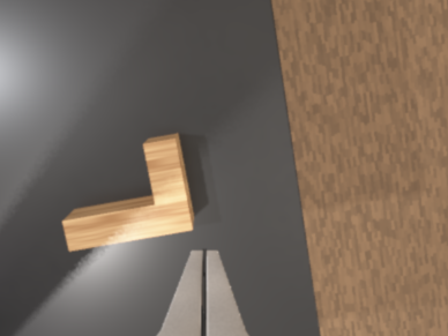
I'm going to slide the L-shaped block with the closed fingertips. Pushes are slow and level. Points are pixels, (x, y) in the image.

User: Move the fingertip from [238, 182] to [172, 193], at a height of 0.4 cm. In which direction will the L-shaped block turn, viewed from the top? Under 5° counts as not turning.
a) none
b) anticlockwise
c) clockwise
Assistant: a

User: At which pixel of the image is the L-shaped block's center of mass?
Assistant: [142, 202]

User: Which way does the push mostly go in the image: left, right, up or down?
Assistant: left
